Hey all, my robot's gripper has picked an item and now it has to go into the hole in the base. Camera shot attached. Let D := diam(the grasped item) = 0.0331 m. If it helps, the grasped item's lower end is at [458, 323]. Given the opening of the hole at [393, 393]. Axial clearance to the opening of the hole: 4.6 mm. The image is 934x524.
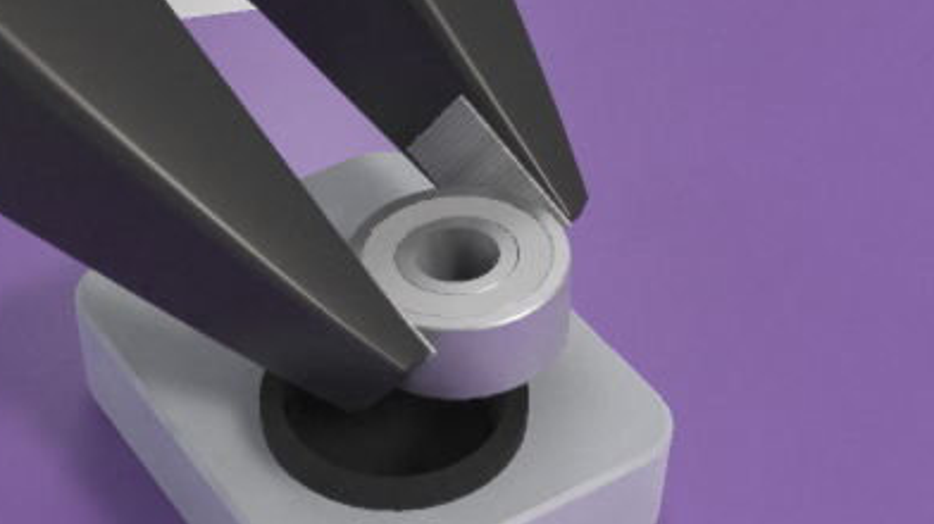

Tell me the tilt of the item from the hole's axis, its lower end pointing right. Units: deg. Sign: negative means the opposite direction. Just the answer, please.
3.0

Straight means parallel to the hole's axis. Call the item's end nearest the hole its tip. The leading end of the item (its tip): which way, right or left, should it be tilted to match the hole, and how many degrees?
Left, 3.0°

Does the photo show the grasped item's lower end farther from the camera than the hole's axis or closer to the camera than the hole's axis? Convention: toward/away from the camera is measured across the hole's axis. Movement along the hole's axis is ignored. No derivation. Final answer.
farther

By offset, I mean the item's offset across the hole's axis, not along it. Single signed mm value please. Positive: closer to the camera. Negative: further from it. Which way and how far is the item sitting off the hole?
-10

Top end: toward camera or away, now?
away

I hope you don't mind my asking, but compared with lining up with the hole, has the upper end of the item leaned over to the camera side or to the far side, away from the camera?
Far side

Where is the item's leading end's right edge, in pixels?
[569, 320]

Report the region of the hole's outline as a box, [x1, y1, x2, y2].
[282, 315, 506, 476]

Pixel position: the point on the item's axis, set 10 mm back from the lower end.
[457, 271]

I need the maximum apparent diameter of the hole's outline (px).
224

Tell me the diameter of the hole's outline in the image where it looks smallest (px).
160

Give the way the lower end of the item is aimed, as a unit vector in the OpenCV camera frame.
[0.08, 0.66, 0.75]

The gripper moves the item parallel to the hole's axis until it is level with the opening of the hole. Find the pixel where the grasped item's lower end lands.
[458, 345]

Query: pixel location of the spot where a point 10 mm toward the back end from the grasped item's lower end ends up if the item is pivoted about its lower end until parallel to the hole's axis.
[460, 273]

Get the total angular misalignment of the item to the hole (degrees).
4.0
